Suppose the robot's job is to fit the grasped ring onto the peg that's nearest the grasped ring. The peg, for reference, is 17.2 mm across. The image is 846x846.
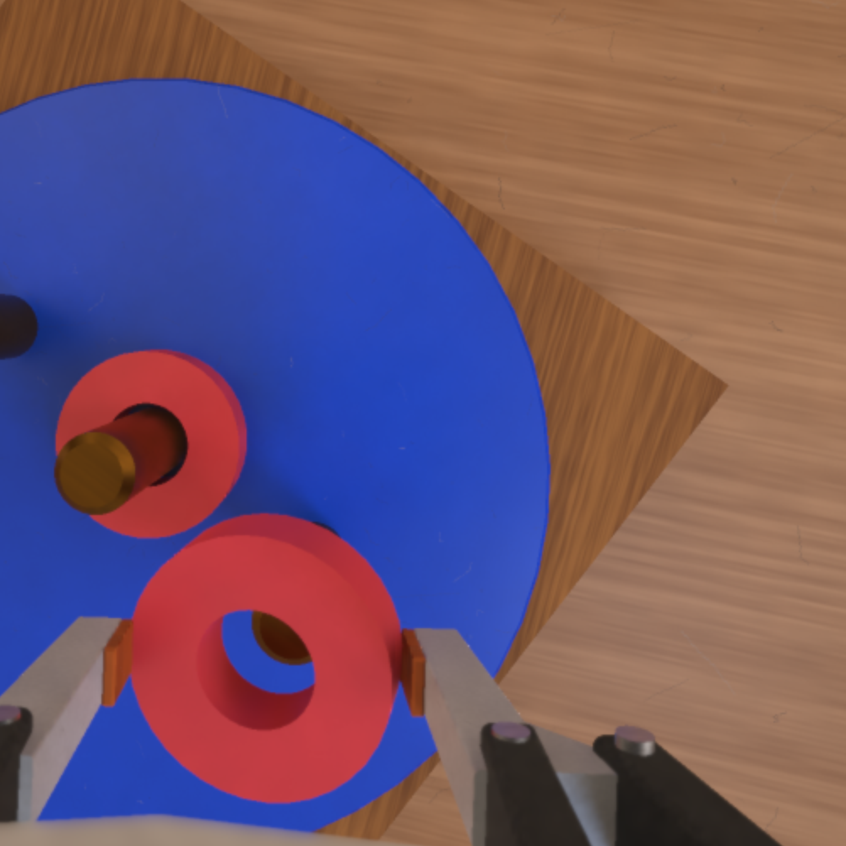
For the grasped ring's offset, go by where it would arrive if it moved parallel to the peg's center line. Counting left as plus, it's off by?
2.4 mm
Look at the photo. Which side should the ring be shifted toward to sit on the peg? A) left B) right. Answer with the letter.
B
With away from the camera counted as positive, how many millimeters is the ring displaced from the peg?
-2.1 mm
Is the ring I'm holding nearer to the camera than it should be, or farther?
It's nearer than it should be.
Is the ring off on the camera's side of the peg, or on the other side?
the camera's side
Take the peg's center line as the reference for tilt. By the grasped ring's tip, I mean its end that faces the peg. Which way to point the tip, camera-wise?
Away from the camera.
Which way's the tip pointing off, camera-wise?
Toward the camera.
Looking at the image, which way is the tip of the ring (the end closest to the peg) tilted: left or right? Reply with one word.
right
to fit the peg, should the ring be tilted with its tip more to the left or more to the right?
left
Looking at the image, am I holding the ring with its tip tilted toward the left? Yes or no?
No
